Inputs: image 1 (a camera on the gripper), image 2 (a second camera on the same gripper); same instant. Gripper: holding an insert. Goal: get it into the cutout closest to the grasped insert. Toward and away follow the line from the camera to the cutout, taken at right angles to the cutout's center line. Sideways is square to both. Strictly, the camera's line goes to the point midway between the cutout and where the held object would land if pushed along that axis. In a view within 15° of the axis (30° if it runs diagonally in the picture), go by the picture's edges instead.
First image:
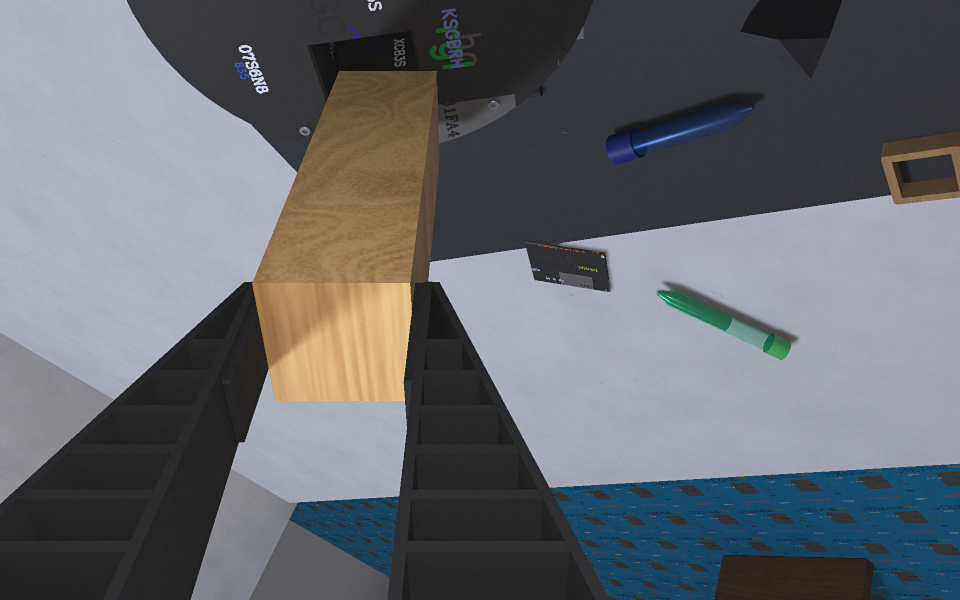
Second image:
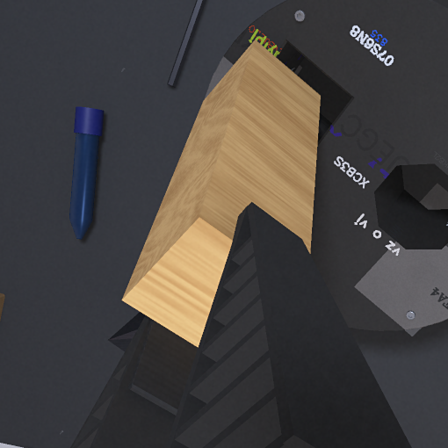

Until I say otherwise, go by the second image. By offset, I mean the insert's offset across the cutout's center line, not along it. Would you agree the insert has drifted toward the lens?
No

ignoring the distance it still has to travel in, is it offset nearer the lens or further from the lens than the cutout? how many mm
further from the lens, 8.7 mm

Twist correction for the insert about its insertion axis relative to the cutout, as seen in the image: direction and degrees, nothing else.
counterclockwise 7°

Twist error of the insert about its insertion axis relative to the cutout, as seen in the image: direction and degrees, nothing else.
clockwise 7°

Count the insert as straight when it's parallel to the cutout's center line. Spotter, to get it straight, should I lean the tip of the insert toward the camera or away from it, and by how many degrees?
Toward the camera, 10°

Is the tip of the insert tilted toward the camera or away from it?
away

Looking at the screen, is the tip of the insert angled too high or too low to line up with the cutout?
Too high

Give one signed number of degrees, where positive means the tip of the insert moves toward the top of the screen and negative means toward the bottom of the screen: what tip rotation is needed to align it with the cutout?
-17

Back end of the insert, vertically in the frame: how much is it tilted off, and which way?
17°, down

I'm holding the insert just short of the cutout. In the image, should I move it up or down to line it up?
down

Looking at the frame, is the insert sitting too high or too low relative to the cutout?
Too high

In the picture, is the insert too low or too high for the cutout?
It's too high in the picture.
